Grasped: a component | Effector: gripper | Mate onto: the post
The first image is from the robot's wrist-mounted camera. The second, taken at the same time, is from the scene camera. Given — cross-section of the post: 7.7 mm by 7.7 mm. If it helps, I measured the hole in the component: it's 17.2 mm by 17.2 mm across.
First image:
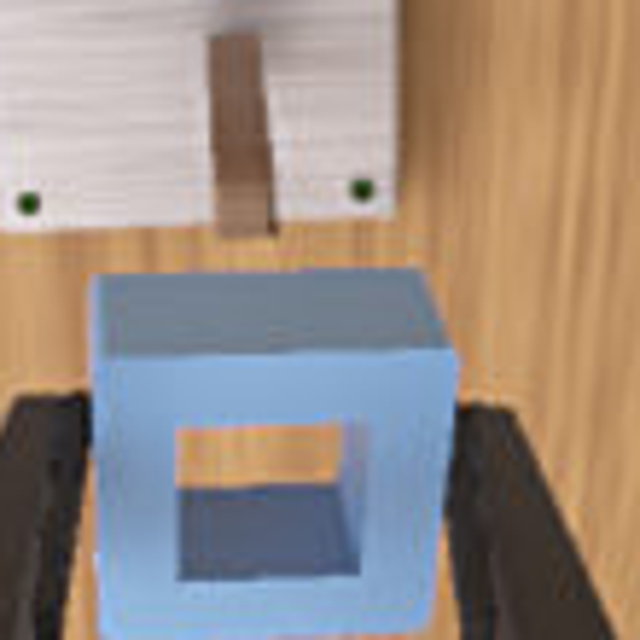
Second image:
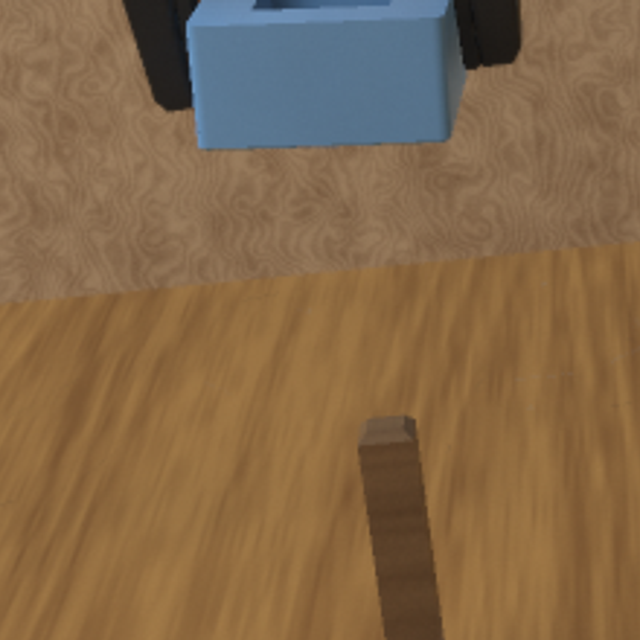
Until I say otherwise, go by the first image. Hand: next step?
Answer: Tilt the component's back end 3 degrees left, pivoting on its leading end. Roll it 3 degrees counterclockwise, as seen from its back end. Then push it straight on.
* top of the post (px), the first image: (246, 216)
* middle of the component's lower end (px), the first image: (255, 412)
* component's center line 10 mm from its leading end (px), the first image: (266, 470)
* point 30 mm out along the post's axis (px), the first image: (256, 345)
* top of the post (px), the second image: (385, 423)
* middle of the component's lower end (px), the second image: (337, 112)
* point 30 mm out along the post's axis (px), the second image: (356, 211)
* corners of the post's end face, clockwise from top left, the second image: (367, 418), (404, 414), (403, 428), (366, 432)
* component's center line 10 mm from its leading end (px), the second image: (331, 34)
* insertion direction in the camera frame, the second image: [0.11, 0.88, 0.47]
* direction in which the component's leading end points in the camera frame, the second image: [0.05, 0.88, 0.47]
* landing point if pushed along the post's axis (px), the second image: (380, 423)
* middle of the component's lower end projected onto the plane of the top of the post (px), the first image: (240, 213)
